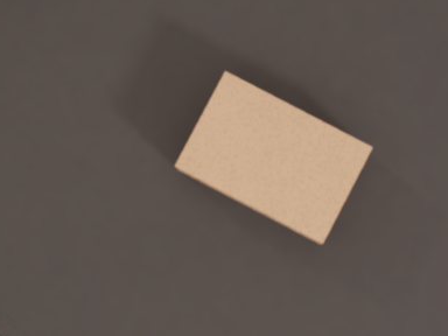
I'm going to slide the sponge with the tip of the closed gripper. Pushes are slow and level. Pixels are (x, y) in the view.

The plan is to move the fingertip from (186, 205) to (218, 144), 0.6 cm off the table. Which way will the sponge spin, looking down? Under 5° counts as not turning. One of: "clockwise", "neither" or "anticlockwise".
clockwise
